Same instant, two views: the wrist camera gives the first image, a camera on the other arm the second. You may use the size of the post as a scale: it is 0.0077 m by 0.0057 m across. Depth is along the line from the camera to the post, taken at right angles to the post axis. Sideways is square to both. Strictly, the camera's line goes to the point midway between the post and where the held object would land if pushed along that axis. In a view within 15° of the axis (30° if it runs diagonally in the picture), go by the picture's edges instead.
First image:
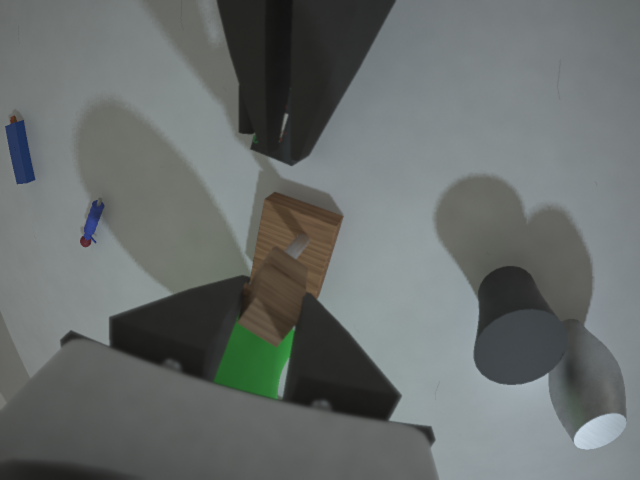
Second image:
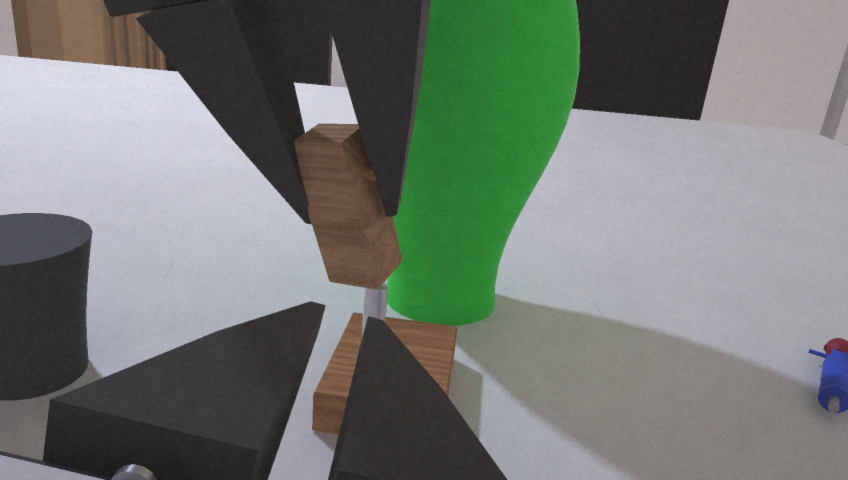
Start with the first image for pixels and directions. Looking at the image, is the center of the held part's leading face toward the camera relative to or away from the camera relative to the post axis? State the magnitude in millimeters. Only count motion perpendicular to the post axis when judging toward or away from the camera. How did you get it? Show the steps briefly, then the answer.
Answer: The first image: leading end at [281, 270], post at [279, 267]
The second image: leading end at [366, 270], post at [376, 285]
Let g be the gap along the axis, d the offset away from the first image's camera, and s the offset to the right in the first image
s ≈ 1.6 mm
In the first image it looks 0.4 mm out along the axis: 0.6 g + 0.8 d - 0.01 s = 0.4
In the second image it looks 4.4 mm out along the axis: 0.9 g + 0.37 d + 0.22 s = 4.4
Solving: g = 6.2 mm, d = -4.1 mm
Final answer: 4.1 mm toward

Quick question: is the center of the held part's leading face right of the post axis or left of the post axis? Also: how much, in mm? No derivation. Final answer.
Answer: 1.6 mm right

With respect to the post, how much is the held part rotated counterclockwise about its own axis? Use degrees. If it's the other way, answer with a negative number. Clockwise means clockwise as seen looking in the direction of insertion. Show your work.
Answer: Across its leading end, its midline runs from [264, 258] to [298, 281]
Matched to the post, that would run from [261, 264] to [301, 275]
So it's rolled about 21° clockwise
Final answer: -21

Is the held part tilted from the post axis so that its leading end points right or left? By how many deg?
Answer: 9° left

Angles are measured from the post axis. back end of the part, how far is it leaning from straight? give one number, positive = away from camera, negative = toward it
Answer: -16°

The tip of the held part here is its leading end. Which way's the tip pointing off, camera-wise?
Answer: Away from the camera.

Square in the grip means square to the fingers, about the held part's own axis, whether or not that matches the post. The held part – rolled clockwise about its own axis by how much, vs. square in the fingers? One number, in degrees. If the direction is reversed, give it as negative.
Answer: 21

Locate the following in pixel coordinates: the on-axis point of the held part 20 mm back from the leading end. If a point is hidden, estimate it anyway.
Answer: [276, 289]

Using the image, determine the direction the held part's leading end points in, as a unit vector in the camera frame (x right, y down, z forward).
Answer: [0.02, -0.30, 0.95]

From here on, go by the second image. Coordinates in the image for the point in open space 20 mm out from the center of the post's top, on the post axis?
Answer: [380, 228]

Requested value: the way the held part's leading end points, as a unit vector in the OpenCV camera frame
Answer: [0.18, 0.85, 0.50]

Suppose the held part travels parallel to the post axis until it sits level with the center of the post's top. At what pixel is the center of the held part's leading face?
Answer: [365, 288]

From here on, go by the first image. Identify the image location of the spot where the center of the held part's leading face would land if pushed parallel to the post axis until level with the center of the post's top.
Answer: [286, 263]
